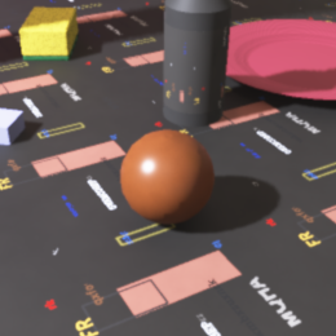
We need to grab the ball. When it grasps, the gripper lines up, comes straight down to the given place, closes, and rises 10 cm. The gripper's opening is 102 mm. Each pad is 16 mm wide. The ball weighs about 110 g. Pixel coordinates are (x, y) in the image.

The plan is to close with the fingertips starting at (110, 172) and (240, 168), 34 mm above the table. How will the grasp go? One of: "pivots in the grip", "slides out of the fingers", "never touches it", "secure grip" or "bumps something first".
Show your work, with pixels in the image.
Way in: clear.
The fingers overlap it by 37 mm from their tips.
Width at the pads: 70 mm
Once gripped, the pads press on it head-on.
Weight: about 110 g
Center of mass: (167, 177), 11 mm horizontally from the middle of where it's gripped
The pads can hold that.
Answer: secure grip
